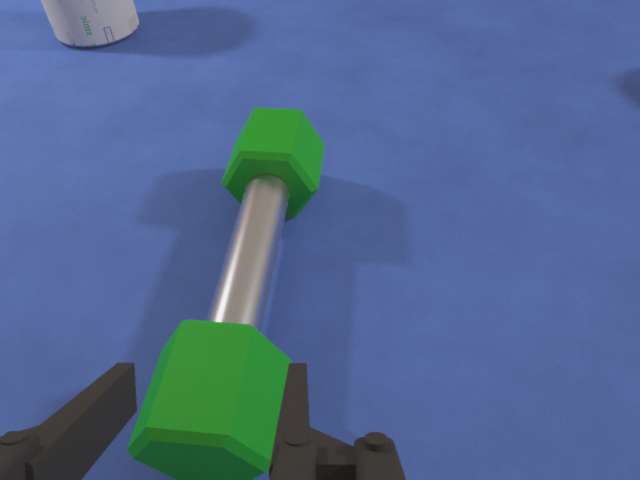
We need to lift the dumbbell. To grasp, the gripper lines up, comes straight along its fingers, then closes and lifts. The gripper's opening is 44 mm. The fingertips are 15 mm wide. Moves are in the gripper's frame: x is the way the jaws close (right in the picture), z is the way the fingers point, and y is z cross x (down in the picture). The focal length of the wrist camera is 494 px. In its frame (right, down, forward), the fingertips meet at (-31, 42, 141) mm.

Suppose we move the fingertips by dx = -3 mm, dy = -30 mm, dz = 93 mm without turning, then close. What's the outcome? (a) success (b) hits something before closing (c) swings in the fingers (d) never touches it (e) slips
e

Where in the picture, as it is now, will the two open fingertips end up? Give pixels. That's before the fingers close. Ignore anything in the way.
(202, 239) and (297, 239)

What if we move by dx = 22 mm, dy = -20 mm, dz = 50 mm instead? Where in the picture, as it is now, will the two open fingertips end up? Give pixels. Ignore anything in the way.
(240, 280) and (355, 280)

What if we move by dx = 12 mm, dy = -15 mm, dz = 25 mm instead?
(197, 311) and (330, 311)
